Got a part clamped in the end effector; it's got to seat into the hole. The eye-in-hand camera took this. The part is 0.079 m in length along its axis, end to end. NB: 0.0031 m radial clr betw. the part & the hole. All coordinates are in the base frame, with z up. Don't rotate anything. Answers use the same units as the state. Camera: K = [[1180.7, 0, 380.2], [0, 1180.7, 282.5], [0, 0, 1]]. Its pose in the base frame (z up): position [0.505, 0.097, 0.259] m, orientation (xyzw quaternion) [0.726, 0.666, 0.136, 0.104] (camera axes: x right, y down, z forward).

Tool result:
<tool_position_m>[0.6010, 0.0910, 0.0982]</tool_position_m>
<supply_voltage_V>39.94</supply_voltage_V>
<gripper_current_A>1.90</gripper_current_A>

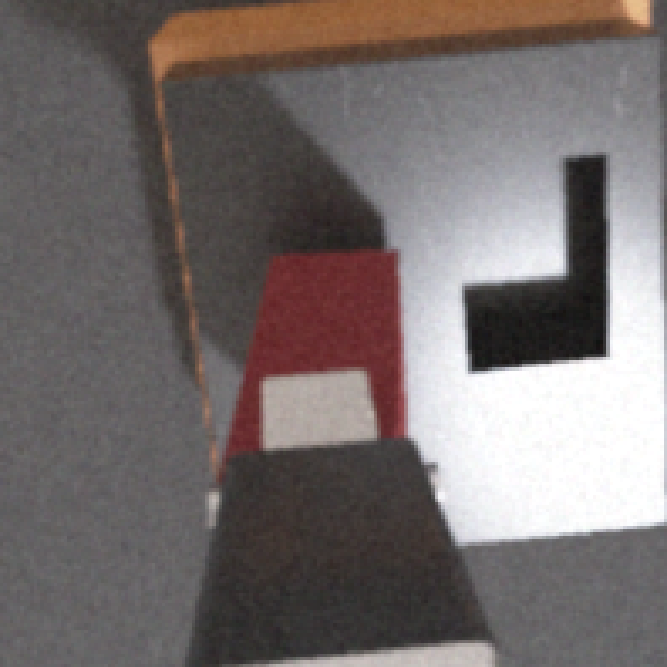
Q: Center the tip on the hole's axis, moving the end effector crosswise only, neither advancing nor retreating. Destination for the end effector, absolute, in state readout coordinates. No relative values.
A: [0.5913, 0.1311, 0.0982]
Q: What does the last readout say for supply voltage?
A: 39.94 V
